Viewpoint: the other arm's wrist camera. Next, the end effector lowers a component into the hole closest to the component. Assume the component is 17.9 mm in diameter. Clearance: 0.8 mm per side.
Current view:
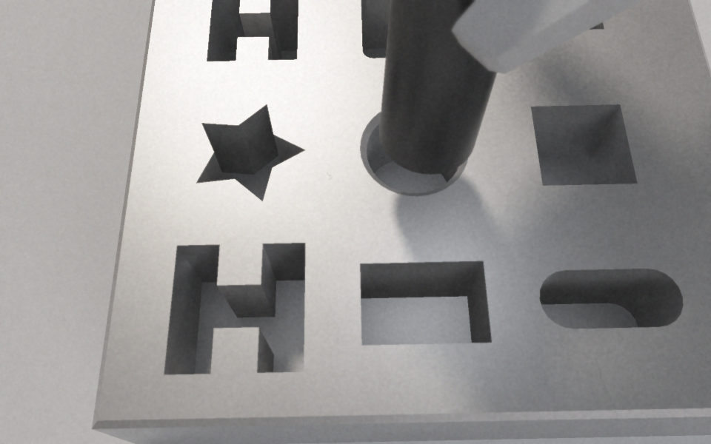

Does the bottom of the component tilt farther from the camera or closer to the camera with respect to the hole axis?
closer

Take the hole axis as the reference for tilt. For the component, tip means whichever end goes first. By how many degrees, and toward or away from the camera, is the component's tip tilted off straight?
5 degrees, toward the camera.

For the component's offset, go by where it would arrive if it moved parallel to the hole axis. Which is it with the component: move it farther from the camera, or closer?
Move it farther from the camera, 4.0 mm.

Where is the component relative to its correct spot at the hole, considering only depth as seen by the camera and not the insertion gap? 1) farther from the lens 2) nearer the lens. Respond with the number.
2

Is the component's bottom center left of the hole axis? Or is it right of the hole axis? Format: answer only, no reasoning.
right

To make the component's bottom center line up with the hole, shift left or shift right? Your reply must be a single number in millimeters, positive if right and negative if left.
-2.1
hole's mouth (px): [414, 147]
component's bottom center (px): [427, 133]
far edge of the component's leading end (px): [432, 96]
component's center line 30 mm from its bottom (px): [451, 10]
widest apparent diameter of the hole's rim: 96 px
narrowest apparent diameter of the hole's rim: 82 px
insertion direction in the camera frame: [0.01, 0.41, 0.91]
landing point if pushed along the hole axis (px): [422, 166]
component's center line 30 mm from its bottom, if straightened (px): [445, 22]
